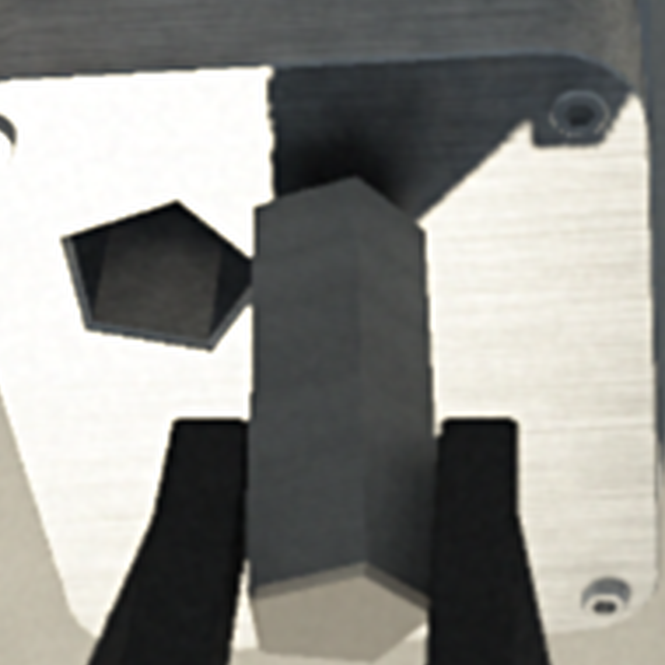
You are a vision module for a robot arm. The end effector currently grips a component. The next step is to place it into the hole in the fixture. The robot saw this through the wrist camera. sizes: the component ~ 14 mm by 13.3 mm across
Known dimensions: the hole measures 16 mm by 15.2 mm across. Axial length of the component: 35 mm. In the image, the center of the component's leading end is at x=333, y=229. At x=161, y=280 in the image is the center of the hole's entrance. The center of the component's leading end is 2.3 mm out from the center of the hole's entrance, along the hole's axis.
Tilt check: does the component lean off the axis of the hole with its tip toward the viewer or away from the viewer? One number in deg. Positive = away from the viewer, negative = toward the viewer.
-9.2
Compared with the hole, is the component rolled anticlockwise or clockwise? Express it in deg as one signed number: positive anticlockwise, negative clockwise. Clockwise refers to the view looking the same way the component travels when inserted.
-2.8
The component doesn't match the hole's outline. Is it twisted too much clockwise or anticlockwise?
clockwise
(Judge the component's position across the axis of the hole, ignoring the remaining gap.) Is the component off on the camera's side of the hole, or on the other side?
the camera's side
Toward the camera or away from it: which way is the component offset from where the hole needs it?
Toward
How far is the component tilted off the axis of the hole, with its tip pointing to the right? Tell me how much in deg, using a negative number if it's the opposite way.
-4.7
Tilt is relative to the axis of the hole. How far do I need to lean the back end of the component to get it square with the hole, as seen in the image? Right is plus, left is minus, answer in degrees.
-4.7°
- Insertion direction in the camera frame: [-0.03, -0.65, 0.76]
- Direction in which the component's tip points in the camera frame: [-0.08, -0.77, 0.64]
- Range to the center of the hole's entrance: 17.5 cm
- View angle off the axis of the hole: 43.8°
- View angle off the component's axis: 51.5°
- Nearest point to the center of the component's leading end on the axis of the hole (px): x=158, y=299
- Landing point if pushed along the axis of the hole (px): x=335, y=210
